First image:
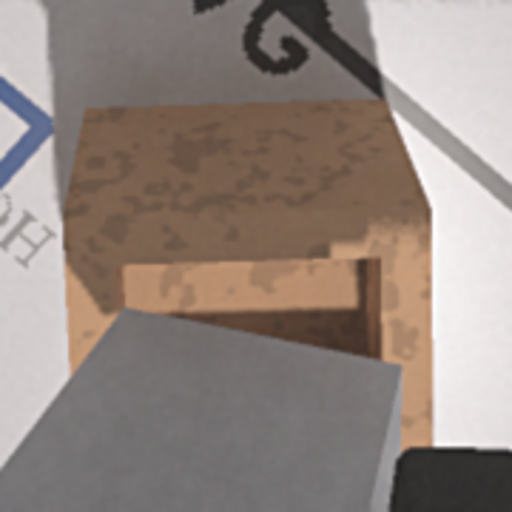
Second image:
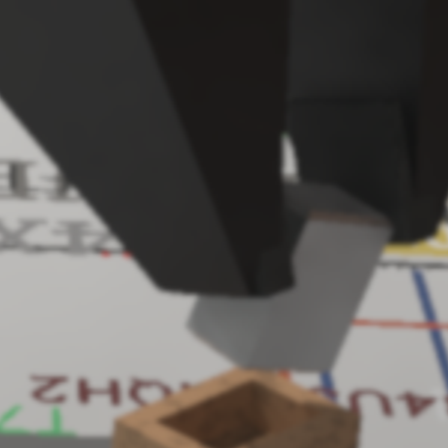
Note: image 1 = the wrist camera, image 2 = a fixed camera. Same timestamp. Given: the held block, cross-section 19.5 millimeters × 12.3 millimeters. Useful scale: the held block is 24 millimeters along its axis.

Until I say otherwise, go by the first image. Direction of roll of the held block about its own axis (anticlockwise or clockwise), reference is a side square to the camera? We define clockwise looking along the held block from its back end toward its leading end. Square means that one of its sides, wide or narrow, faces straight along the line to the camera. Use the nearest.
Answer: Anticlockwise
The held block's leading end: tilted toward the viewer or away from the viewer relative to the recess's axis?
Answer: Away
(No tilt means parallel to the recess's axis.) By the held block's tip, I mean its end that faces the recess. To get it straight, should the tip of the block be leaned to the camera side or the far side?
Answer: Lean it 9° to the camera side.
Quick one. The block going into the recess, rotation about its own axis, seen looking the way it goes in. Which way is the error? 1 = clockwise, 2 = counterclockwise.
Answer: 1
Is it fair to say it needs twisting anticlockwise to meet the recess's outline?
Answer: Yes
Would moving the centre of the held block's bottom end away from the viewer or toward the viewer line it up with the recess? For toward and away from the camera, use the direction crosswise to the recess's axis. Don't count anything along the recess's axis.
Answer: Away
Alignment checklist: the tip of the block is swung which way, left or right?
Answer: right
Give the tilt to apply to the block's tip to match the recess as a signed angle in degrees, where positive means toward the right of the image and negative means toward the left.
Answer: -18°
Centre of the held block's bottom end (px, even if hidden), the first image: [258, 416]
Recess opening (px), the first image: [250, 342]
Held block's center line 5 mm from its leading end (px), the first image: [238, 462]
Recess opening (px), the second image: [238, 417]
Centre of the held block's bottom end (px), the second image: [256, 354]
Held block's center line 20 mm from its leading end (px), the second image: [311, 226]
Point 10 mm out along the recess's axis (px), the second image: [244, 353]
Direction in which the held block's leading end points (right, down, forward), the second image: [-0.37, 0.91, 0.19]
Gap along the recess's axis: 11 mm
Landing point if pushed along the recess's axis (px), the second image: [250, 422]
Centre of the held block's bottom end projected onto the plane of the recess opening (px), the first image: [249, 316]
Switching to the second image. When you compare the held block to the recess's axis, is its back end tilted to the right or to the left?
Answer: Right
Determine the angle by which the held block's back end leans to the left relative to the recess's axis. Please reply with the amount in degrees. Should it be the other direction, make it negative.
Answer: -17
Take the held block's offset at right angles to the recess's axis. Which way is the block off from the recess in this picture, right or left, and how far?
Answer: Right, 2 mm
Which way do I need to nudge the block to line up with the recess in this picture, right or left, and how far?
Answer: Left, 2 mm
